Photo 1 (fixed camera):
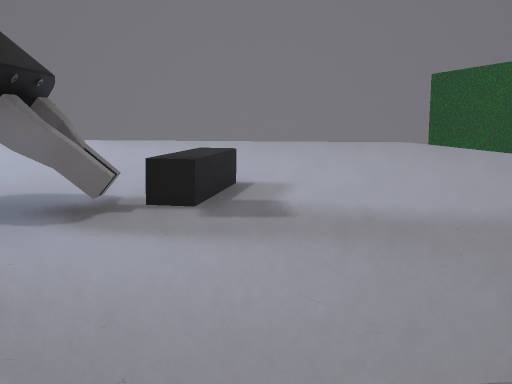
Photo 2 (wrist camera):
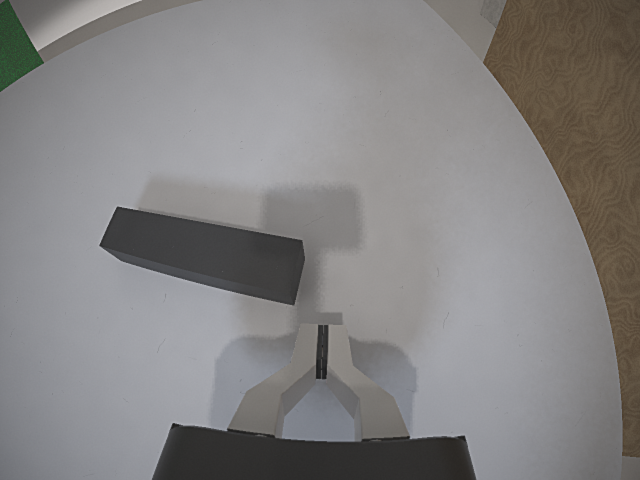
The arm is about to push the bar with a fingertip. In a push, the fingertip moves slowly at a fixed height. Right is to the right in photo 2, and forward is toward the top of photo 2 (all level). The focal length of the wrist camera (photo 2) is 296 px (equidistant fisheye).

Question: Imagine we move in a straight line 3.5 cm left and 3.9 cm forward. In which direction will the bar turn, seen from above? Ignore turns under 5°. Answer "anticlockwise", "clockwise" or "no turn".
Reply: anticlockwise

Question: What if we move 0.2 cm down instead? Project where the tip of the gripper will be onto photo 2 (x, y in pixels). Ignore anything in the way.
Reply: [322, 335]
